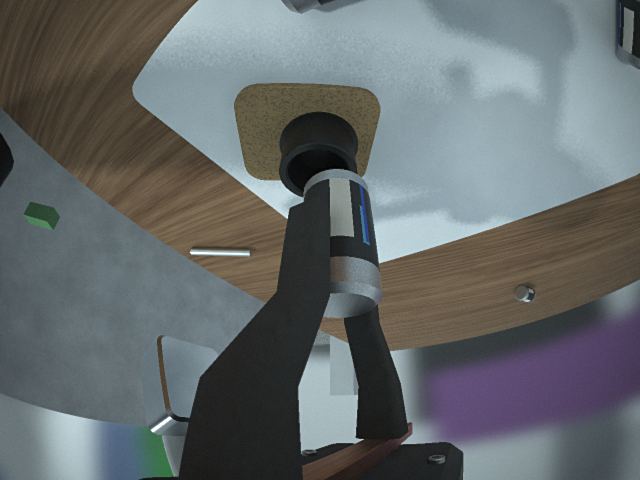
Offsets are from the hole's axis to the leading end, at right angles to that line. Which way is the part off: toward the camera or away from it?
Toward the camera, 3.7 mm.
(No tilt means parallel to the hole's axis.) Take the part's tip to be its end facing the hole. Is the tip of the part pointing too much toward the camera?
No
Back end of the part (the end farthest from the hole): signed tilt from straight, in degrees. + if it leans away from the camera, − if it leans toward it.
-3°
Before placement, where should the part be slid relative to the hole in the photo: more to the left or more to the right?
It should be slid more to the left.
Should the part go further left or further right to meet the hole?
left
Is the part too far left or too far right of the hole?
right
